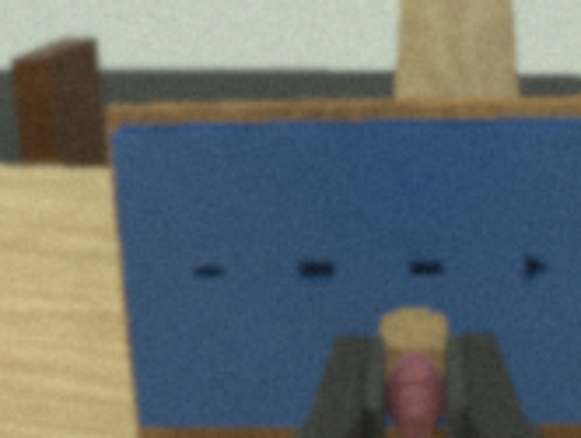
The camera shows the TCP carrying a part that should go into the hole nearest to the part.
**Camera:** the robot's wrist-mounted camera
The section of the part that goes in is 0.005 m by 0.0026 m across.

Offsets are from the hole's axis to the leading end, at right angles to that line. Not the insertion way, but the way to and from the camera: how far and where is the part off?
1.0 mm too far from the camera
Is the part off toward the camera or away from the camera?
away from the camera
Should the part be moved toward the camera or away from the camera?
toward the camera
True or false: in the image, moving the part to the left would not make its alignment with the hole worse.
False
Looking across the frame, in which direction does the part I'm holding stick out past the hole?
To the left.
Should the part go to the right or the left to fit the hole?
It should go to the right.
